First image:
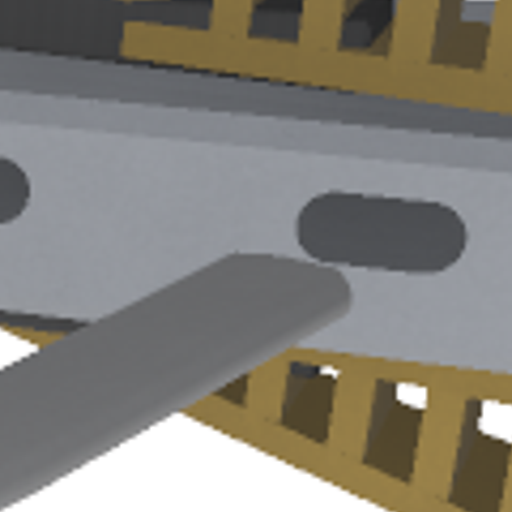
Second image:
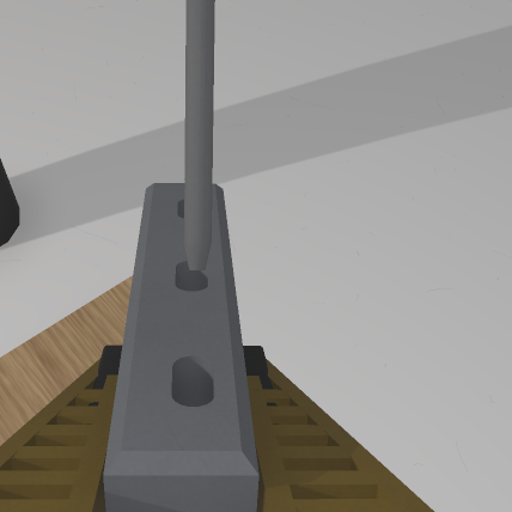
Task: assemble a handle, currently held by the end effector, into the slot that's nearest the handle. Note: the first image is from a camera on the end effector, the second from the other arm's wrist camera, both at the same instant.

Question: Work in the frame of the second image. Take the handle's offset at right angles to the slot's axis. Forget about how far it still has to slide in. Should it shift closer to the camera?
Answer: Yes

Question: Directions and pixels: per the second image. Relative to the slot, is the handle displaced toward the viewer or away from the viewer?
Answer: Away from the viewer

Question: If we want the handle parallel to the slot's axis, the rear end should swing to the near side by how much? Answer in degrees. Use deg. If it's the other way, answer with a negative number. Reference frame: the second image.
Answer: 21.4

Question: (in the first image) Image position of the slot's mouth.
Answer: (380, 233)

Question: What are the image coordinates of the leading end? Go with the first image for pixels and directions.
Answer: (304, 275)

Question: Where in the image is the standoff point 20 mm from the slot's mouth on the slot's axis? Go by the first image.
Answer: (374, 303)

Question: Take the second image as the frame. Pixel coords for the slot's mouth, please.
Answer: (193, 380)

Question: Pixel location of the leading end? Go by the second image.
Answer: (197, 268)

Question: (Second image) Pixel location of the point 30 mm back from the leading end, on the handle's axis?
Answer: (199, 59)

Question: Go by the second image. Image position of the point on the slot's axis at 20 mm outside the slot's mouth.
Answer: (193, 262)

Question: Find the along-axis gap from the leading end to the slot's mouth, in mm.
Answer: 16.4 mm

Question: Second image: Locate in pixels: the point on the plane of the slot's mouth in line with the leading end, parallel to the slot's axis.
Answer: (196, 360)

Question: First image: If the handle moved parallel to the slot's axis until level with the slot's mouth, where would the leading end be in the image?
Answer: (314, 219)

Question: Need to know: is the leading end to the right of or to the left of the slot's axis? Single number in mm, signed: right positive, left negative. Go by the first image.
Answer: -5.6

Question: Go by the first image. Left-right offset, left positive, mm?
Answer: 5.6 mm
